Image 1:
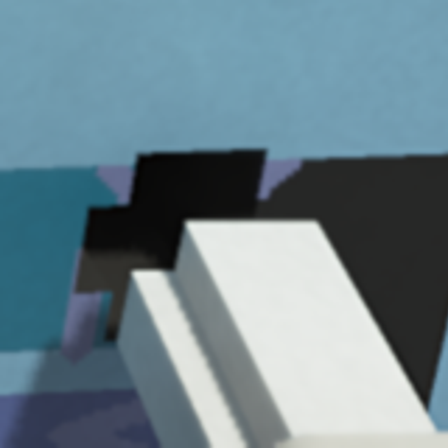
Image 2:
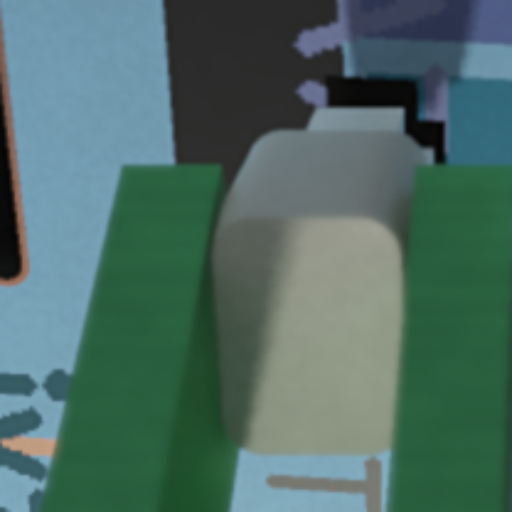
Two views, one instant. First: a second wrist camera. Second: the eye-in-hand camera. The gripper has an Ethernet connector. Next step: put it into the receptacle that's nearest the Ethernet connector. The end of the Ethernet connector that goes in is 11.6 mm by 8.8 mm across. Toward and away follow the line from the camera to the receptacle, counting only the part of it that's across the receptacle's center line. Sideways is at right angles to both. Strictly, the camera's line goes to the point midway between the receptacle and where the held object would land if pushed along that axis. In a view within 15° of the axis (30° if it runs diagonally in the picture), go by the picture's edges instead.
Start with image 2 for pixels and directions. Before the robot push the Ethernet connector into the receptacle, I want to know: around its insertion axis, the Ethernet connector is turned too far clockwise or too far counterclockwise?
Too far counterclockwise
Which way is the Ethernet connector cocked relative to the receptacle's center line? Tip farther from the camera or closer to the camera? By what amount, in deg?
farther, 7.5°
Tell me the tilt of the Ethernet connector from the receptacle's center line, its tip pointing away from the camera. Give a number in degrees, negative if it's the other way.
7.5
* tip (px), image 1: (229, 304)
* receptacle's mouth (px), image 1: (184, 246)
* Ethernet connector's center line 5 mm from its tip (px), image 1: (267, 381)
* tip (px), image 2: (363, 179)
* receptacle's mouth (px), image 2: (373, 150)
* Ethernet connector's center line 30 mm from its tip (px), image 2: (315, 324)
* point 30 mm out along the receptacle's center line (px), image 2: (293, 326)
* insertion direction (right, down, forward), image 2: [0.09, -0.45, 0.89]
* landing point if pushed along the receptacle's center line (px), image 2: (374, 154)
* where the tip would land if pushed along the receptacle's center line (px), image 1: (183, 241)
